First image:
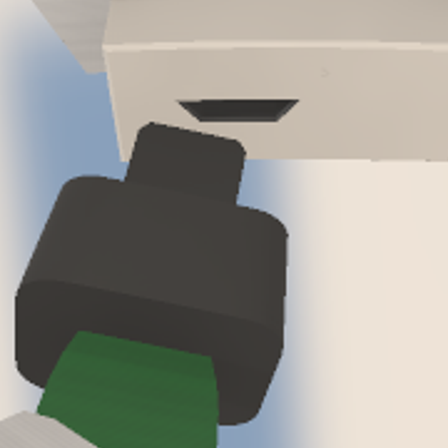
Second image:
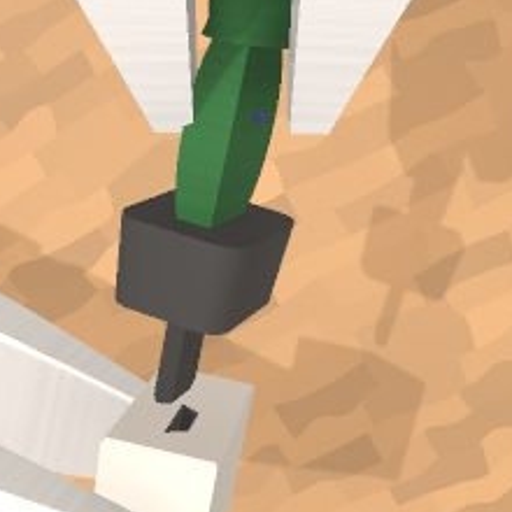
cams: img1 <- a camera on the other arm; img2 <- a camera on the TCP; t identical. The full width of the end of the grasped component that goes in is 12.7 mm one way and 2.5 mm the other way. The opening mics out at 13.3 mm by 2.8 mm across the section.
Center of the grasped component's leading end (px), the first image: [193, 136]
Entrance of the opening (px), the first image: [238, 110]
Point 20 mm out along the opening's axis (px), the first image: [233, 230]
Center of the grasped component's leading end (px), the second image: [175, 393]
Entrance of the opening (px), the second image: [183, 419]
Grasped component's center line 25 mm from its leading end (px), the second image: [203, 253]
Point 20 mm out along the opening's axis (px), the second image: [203, 310]
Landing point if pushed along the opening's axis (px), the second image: [169, 427]
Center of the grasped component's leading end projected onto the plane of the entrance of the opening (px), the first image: [196, 103]

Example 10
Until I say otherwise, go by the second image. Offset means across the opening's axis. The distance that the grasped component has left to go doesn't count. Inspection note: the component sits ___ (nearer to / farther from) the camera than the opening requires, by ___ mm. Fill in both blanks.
Nearer to, 4.7 mm

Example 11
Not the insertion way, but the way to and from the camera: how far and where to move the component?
4.7 mm farther from the camera

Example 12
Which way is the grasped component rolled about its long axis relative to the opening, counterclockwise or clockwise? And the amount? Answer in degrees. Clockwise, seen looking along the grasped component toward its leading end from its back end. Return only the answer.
13 degrees clockwise

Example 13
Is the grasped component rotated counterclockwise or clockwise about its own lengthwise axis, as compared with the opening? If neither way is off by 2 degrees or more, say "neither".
Clockwise

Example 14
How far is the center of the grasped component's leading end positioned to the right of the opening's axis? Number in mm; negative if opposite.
-2.1

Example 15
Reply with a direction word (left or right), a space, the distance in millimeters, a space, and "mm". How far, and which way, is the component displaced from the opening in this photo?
left 2.1 mm

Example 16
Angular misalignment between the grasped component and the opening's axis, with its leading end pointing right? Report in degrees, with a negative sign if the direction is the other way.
-1

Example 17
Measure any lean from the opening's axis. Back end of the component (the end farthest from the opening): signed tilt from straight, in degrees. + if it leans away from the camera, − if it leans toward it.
-7°

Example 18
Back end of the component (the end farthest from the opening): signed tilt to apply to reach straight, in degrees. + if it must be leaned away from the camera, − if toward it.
7°

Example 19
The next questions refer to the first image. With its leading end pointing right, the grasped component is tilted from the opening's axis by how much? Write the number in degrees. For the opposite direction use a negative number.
6

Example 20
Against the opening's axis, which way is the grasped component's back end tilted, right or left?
Left
